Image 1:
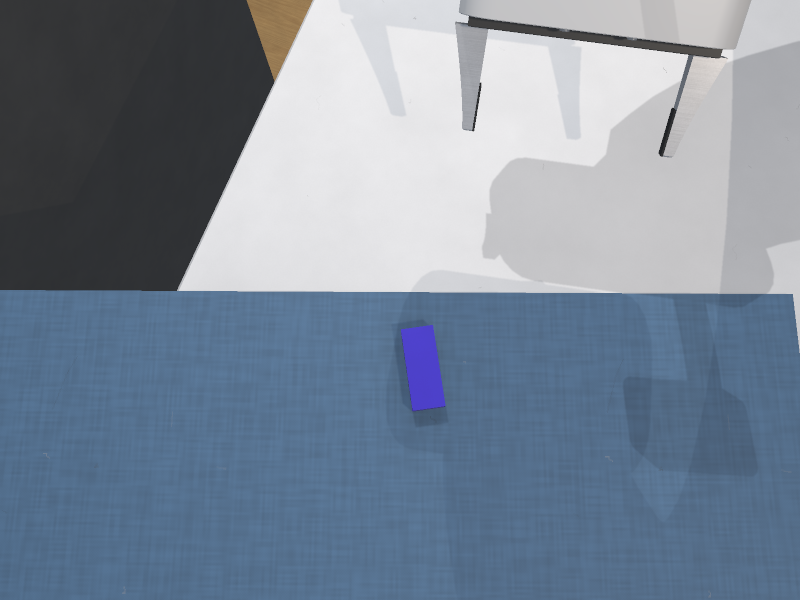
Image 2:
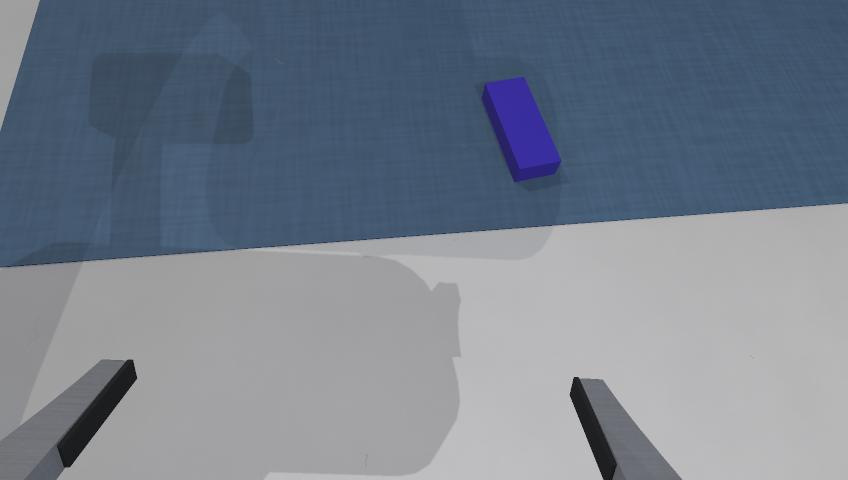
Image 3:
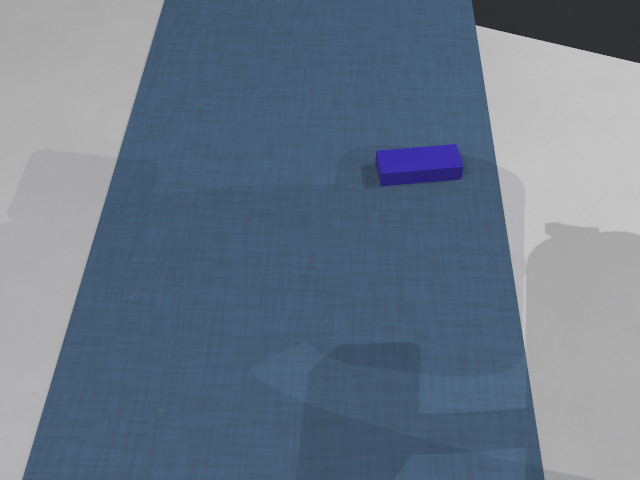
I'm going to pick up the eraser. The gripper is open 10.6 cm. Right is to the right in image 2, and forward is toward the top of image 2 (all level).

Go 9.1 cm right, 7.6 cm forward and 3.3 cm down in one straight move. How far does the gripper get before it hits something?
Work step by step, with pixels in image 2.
Path of the gripper's tip: (357, 377) to (616, 190)
Height above the table: 7.2 cm to 3.9 cm
Nothing is in the way.
Answer: All the way
